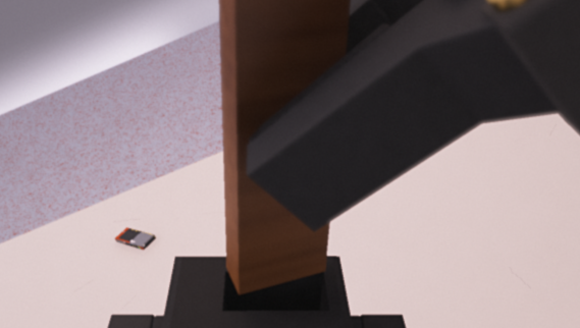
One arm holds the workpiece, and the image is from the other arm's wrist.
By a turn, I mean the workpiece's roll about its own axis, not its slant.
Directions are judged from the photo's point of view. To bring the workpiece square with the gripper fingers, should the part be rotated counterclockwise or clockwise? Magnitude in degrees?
Clockwise, 20°
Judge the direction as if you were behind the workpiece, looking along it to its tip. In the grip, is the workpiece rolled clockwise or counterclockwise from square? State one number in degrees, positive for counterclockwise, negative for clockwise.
20
